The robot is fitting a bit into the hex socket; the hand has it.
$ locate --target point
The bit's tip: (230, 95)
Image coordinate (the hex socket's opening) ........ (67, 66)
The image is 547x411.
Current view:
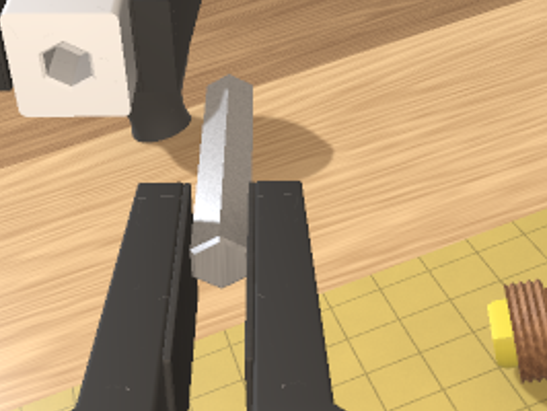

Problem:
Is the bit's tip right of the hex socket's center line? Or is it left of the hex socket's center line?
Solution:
Right

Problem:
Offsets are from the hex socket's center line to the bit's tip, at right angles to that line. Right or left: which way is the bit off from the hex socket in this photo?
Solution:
It's off to the right.

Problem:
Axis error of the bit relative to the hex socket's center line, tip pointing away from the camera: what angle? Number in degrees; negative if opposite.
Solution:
+7

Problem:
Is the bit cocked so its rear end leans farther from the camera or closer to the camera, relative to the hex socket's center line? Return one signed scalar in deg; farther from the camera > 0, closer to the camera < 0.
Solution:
-7
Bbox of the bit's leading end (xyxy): [210, 76, 250, 114]
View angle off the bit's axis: 29°
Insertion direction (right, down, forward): [0.00, -0.63, 0.77]
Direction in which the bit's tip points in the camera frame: [-0.02, -0.54, 0.84]
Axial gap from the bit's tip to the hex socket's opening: 7 mm
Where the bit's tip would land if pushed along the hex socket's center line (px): (232, 71)
